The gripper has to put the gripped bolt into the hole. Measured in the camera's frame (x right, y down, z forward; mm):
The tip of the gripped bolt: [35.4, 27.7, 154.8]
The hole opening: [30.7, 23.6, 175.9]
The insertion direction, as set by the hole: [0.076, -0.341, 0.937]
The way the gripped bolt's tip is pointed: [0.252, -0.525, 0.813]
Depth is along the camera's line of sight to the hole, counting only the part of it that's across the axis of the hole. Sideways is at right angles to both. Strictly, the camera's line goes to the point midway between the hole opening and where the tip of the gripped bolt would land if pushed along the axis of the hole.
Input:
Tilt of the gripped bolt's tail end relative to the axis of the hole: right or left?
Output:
Left
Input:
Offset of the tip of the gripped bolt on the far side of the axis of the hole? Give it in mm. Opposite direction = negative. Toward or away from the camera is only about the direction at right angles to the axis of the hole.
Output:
-1.6
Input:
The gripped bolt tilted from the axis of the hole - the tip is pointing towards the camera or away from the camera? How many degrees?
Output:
Towards, 10 degrees
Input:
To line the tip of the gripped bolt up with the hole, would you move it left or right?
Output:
Left
